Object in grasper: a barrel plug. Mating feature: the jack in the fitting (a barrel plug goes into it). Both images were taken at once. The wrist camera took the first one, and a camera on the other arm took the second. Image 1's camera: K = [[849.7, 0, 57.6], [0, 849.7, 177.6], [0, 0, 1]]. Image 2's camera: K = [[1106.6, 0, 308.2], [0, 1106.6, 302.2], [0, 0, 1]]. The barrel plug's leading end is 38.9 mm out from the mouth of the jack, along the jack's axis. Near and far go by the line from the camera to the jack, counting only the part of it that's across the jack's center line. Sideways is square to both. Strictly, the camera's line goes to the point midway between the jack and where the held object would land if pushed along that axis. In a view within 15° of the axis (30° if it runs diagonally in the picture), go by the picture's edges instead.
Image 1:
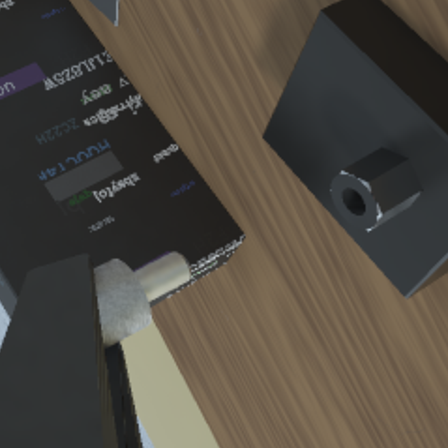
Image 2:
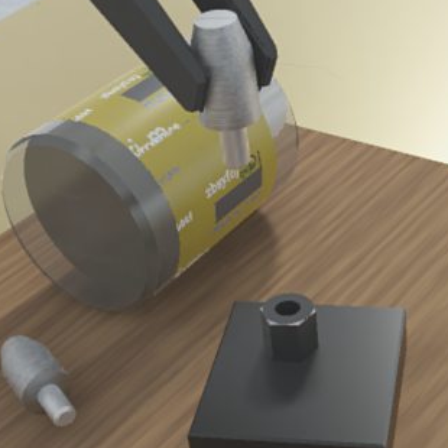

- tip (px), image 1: x=184, y=264
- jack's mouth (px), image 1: x=353, y=201
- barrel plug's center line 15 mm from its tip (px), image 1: x=109, y=303
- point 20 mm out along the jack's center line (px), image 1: x=273, y=249
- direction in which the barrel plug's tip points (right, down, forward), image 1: [0.86, -0.38, 0.34]
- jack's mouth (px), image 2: x=287, y=308
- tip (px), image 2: x=237, y=164
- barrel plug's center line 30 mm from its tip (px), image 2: x=216, y=24
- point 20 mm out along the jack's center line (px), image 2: x=280, y=233
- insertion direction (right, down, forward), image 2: [0.06, 0.80, 0.59]
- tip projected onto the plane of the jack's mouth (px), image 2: x=255, y=317
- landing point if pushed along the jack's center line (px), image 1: x=352, y=167

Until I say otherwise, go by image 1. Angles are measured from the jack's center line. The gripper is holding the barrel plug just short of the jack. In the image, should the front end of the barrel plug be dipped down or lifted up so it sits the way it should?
up

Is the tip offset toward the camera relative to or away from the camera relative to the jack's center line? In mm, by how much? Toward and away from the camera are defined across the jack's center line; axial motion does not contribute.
toward, 5.4 mm

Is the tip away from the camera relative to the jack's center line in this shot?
no

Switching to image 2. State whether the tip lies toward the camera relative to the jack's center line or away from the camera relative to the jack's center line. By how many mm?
toward, 2.1 mm

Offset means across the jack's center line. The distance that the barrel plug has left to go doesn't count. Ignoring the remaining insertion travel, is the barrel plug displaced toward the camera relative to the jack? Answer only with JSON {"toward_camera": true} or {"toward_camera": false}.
{"toward_camera": true}

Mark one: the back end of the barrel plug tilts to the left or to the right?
left

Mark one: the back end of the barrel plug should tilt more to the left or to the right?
right
